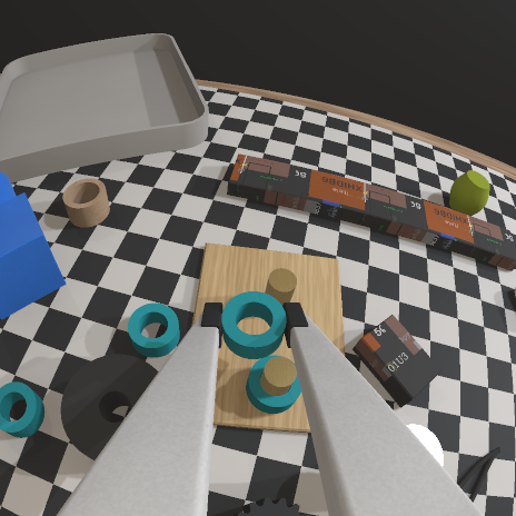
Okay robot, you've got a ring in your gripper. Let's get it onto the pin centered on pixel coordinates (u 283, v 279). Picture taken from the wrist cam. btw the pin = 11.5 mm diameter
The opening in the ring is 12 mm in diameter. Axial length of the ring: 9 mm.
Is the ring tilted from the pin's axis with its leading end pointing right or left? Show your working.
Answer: Leading end at (253, 331)
10 mm back along its center line: (254, 316)
If it were straight, that would be at (256, 317)
The difference has a component of 2.5 px left
At about 3.19 px/mm, that's 2.5 / 3.19 = 0.8 mm
Its tail end leans asin(0.8 / 10) = 5° that way, so its leading end points right
Answer: right
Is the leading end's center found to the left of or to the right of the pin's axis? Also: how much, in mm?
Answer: left, 5.2 mm
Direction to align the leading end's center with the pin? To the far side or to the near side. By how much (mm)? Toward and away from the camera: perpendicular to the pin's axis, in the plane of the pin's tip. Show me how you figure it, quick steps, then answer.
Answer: Leading end at (253, 331), pin at (283, 279)
Gap along the axis ≈ 8.4 mm
Pushed straight on, it lands at (250, 342)
Its miss has a component of 69.7 px to the near side
Scale that way ≈ 2.26 px/mm
Offset = 69.7 / 2.26 = 30.8 mm
Answer: far side, 30.8 mm
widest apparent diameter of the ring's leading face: 61 px
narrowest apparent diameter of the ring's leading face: 53 px
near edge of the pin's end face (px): (279, 291)
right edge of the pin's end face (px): (296, 283)
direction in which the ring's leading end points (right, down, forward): [0.00, 0.53, 0.85]
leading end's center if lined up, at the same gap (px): (286, 267)
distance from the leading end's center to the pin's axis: 31.2 mm
